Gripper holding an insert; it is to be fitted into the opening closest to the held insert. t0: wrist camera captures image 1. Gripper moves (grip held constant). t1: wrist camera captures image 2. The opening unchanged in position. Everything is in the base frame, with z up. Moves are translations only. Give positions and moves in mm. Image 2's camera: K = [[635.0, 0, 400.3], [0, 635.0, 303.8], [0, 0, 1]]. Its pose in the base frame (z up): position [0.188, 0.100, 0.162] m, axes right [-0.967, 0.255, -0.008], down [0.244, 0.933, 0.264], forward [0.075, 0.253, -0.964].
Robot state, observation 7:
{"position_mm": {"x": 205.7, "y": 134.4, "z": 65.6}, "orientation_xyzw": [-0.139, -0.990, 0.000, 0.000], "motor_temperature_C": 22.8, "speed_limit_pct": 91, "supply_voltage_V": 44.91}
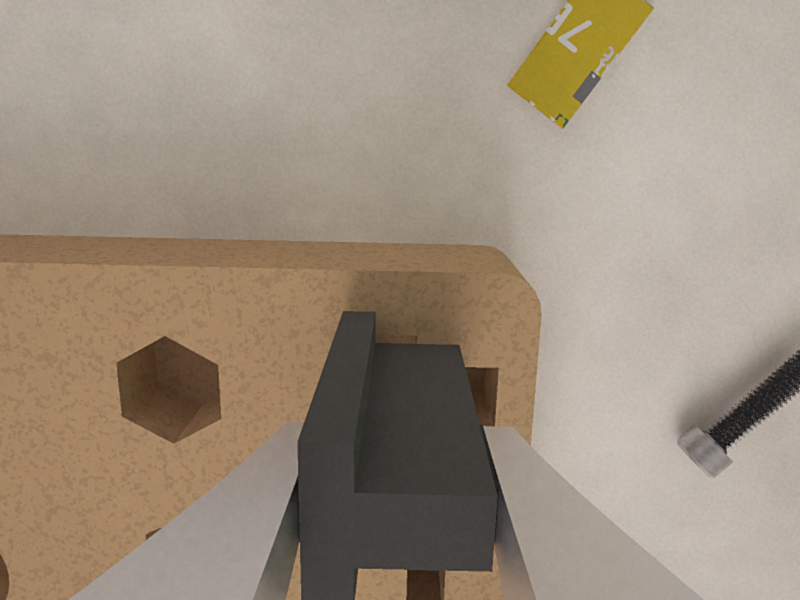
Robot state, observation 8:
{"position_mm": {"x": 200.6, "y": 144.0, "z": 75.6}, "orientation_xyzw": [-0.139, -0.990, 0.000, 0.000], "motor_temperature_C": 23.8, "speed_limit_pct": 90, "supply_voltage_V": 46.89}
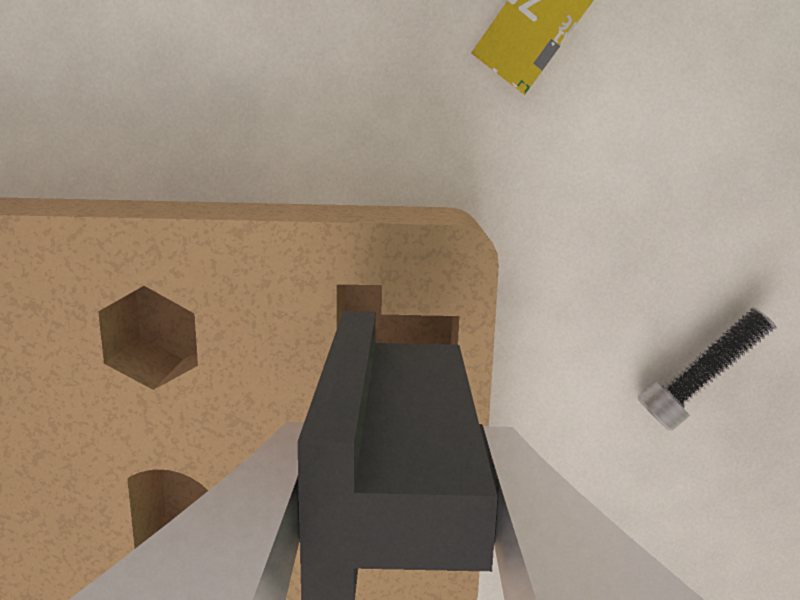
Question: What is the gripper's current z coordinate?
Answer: 75.6 mm
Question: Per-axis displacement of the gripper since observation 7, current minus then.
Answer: {"x": -5.1, "y": 9.6, "z": 10.0}
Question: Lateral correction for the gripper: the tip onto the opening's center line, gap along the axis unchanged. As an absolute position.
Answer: {"x": 201.1, "y": 142.8, "z": 75.6}
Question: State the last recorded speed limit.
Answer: 90%
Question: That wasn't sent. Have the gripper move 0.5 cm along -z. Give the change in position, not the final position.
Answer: {"x": 0.0, "y": 0.0, "z": -5.0}
